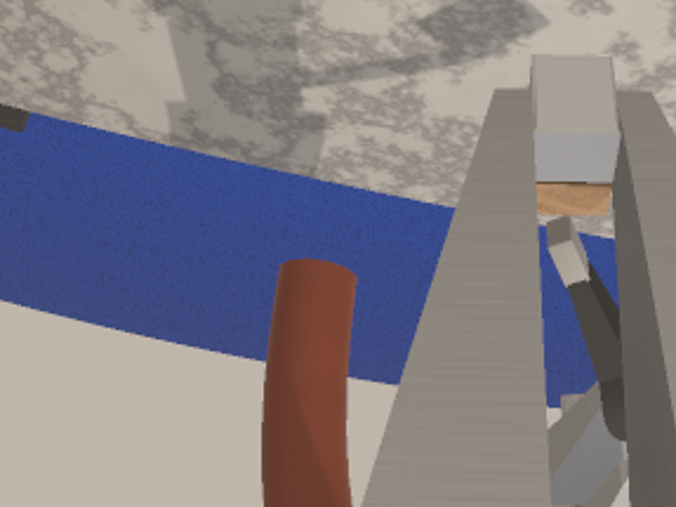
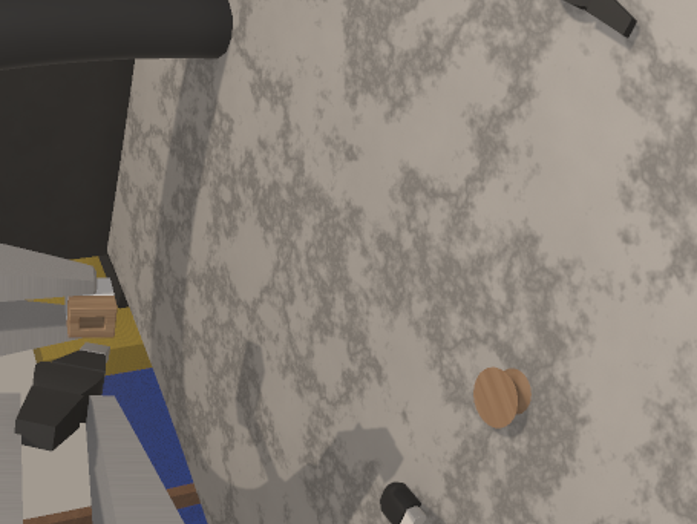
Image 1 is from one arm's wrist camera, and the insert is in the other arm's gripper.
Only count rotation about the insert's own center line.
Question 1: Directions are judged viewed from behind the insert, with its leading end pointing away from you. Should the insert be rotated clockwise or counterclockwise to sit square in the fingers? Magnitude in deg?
counterclockwise, 3.8°
